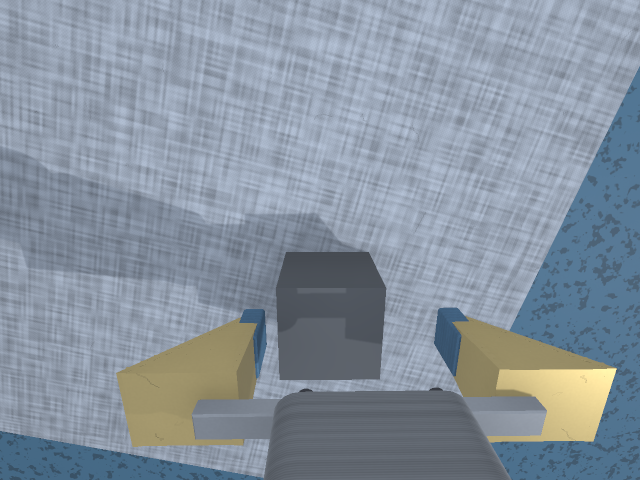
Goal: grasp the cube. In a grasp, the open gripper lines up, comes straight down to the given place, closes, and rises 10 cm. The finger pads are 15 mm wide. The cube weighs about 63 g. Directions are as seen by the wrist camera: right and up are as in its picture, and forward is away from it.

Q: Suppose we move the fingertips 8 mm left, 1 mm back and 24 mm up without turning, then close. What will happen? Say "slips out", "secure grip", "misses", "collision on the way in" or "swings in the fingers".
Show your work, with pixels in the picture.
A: Open fingertips: [245, 269] and [416, 268]
Their height above the table: 29 mm
Way in: clear.
The fingers overlap it by 13 mm from their tips.
Width at the pads: 40 mm
Once gripped, the pads press on it head-on.
Weight: about 63 g
Center of mass: [328, 309], 20 mm horizontally from the middle of where it's gripped
The pads can hold that.
Answer: secure grip
